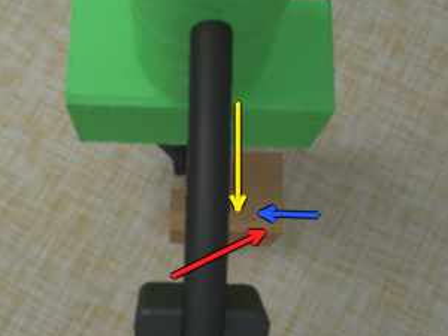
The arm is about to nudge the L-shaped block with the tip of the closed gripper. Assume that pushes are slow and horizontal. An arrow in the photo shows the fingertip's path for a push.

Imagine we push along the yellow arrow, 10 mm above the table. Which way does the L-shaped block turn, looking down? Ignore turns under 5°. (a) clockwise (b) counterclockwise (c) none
a
